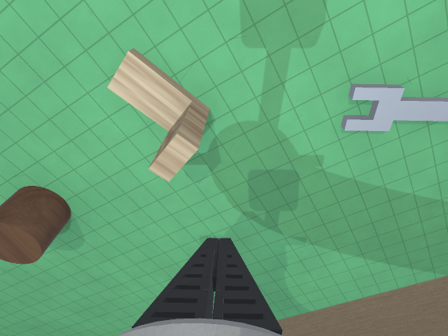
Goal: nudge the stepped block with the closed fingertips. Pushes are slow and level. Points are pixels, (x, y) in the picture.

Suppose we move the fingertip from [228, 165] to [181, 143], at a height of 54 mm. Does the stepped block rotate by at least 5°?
No
